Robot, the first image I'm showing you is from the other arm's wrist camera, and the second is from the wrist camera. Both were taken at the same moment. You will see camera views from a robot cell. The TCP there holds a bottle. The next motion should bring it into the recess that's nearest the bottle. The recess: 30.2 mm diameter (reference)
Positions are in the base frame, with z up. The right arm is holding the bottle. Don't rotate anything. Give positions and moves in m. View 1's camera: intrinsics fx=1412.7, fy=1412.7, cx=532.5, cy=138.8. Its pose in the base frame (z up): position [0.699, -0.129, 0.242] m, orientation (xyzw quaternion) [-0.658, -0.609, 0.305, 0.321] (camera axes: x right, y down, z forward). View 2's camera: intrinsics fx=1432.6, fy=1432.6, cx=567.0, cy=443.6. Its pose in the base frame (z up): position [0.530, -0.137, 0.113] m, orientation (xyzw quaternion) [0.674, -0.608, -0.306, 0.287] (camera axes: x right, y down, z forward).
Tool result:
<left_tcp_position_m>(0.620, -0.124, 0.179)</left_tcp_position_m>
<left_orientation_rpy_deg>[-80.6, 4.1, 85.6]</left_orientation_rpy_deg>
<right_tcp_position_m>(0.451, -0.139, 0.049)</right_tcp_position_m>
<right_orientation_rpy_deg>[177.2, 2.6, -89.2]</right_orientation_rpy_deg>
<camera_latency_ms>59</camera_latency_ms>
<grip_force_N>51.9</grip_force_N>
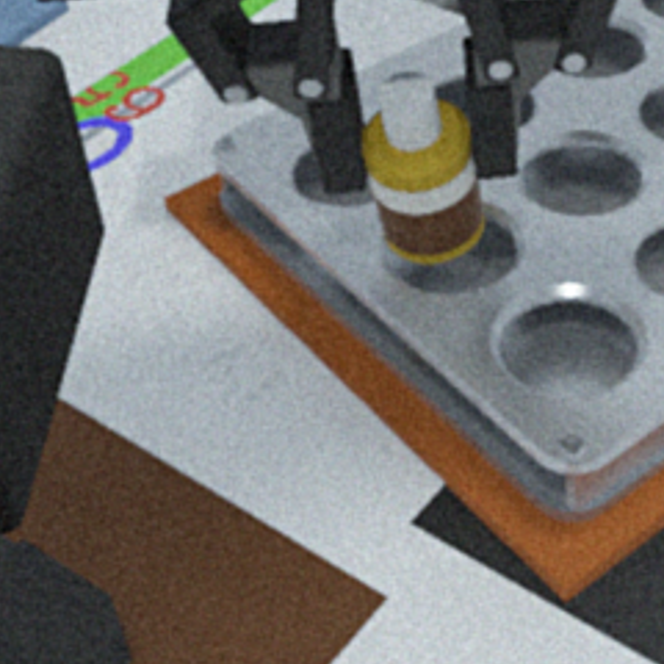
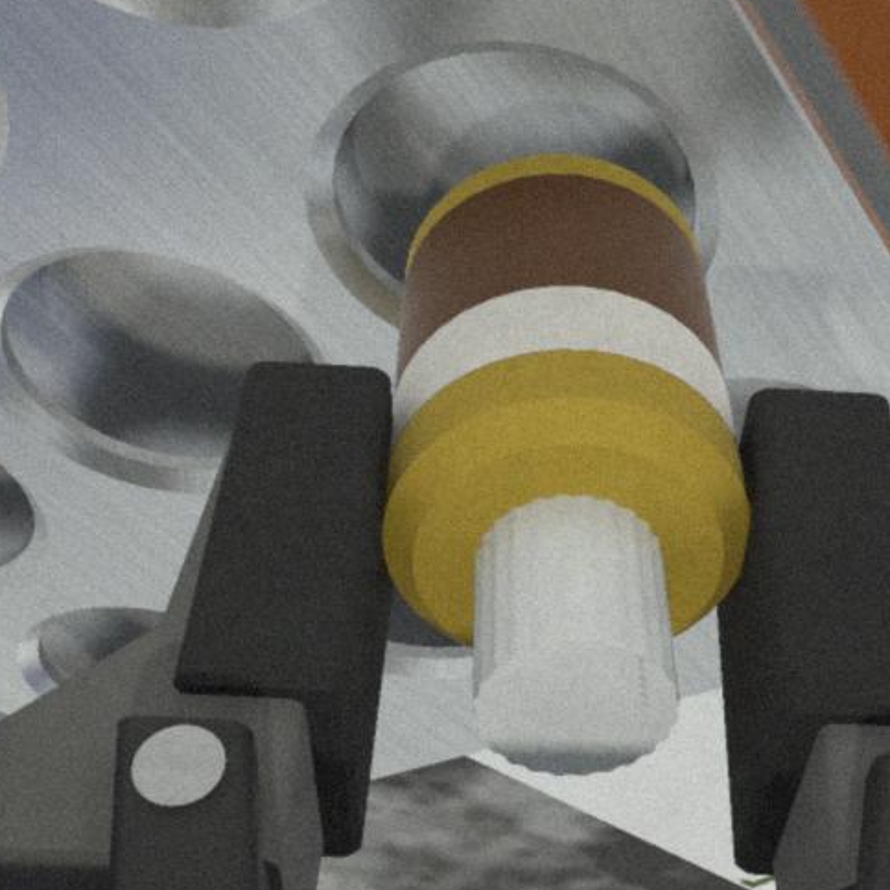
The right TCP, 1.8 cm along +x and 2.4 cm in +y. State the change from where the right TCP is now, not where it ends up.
(0.018, 0.024, 0.000)
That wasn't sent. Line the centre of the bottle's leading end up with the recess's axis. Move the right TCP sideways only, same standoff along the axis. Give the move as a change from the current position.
(0.002, 0.004, 0.000)
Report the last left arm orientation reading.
[-80.6, 4.1, 85.6]
